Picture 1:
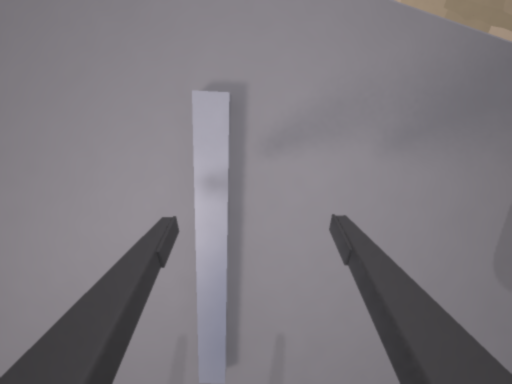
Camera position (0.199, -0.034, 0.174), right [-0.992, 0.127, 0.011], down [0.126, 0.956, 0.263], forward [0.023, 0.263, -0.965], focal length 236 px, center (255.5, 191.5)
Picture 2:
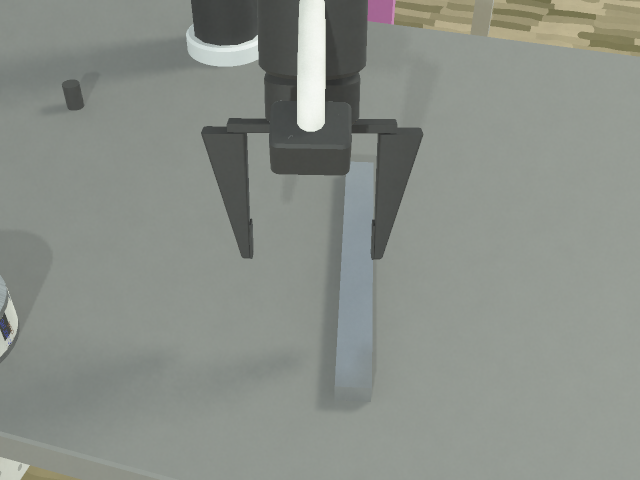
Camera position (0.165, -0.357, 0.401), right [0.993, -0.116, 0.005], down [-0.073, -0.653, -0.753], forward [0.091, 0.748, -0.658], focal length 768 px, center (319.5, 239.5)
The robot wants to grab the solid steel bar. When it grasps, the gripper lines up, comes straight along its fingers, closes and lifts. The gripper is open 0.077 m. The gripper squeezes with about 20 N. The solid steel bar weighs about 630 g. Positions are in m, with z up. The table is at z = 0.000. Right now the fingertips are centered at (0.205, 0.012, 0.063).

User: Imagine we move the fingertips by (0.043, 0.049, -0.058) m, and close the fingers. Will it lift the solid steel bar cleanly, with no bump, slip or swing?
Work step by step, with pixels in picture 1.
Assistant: Open fingertips: (161, 258) and (257, 257)
Their height above the table: 0.005 m
Way in: clear.
The fingers overlap it by 0.011 m from their tips.
Width at the pads: 0.023 m
Once gripped, the pads press on it head-on.
Weight: about 630 g
Center of mass: (212, 258)
The pads can hold that.
Answer: Yes.

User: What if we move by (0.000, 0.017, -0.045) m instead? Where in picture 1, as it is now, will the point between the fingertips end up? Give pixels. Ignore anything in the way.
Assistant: (257, 219)

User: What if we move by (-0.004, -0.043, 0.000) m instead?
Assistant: (251, 134)
